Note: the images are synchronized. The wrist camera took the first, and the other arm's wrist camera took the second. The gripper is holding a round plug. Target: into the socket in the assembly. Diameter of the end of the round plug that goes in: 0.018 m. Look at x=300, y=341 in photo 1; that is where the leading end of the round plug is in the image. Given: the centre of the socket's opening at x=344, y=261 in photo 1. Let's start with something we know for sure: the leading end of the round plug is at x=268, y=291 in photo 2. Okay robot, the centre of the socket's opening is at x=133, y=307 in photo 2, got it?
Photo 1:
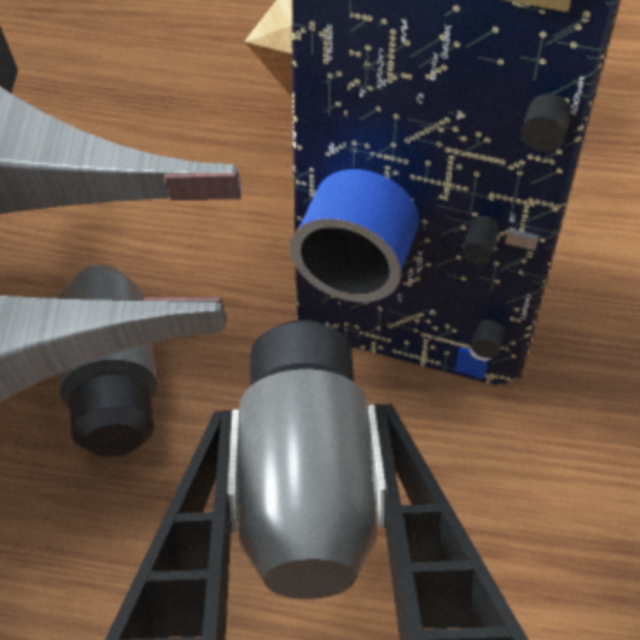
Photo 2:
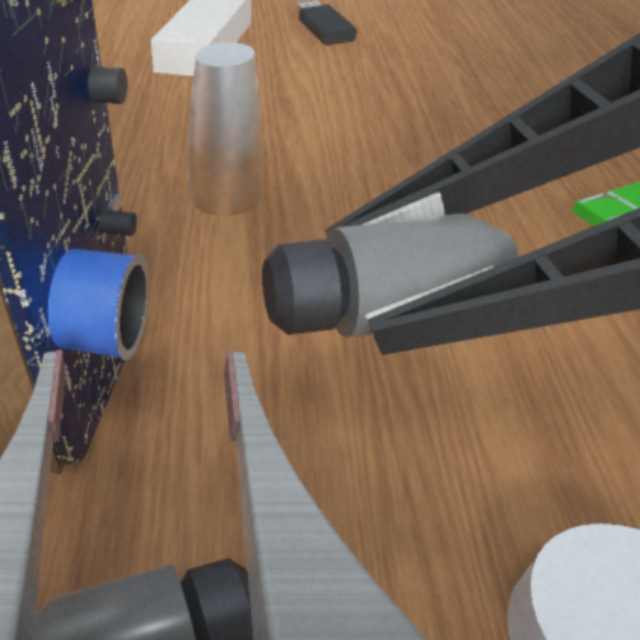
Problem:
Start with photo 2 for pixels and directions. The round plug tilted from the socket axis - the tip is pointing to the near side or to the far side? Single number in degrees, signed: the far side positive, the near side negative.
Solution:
-16

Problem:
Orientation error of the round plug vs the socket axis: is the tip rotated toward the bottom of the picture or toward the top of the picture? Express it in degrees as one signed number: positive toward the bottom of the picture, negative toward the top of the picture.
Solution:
14

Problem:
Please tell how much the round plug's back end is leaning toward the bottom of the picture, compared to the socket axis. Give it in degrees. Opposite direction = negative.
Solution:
-14

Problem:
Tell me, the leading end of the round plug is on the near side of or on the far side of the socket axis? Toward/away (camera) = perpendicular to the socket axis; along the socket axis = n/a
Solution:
Near side

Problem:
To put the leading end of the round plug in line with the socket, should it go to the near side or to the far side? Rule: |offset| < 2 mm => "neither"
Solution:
Far side
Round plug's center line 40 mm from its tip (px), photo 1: x=308, y=545
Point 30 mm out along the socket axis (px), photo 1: x=294, y=375
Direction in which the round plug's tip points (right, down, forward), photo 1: [-0.02, -0.79, 0.61]
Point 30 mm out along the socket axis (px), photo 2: x=273, y=326
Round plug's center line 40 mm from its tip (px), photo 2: x=469, y=268
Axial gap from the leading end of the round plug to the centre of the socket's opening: 28.7 mm
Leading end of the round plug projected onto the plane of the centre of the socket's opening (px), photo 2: x=130, y=274
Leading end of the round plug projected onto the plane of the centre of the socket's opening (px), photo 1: x=349, y=231

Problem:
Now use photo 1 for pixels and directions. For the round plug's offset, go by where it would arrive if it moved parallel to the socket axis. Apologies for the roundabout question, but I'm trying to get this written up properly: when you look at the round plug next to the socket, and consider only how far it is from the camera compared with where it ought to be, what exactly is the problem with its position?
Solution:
It's too close to the camera
